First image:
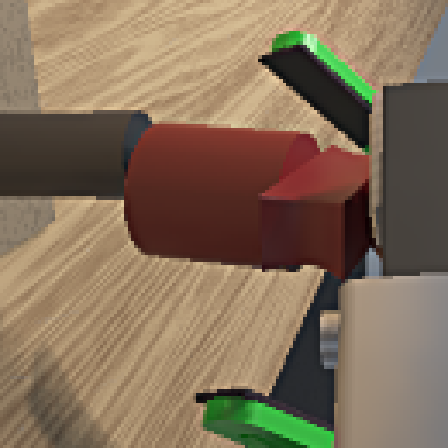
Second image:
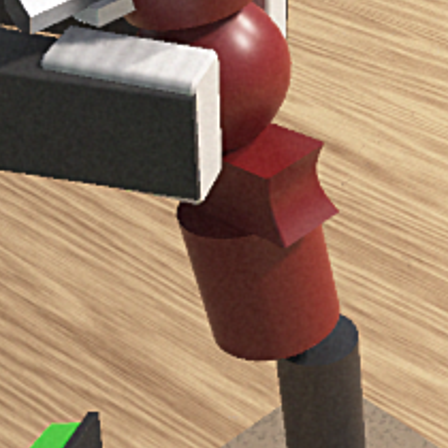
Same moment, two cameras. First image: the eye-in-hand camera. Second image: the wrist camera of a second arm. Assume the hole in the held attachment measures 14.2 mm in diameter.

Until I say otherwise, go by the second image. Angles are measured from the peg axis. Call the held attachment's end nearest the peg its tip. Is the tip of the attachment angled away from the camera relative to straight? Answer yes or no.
no
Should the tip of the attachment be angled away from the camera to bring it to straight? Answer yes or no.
yes
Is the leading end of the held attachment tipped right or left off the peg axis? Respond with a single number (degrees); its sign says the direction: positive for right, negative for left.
7
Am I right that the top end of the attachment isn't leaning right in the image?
Yes
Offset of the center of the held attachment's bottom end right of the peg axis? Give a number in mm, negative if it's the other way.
-6
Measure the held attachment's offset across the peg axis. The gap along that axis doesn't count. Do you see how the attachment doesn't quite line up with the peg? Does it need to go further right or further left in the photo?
It needs to go further right.
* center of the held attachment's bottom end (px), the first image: [158, 188]
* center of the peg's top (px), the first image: [141, 155]
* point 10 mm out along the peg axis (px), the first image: [206, 155]
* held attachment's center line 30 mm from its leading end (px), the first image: [356, 207]
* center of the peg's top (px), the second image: [316, 337]
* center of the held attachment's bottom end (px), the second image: [276, 320]
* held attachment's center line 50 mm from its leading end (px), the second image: [195, 14]
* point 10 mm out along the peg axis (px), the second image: [311, 286]
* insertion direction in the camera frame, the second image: [0.02, 0.78, 0.62]
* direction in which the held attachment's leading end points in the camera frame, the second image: [0.15, 0.80, 0.58]
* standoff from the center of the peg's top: 4 mm
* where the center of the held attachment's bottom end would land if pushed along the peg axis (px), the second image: [279, 338]
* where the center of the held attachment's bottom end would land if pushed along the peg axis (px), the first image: [133, 188]
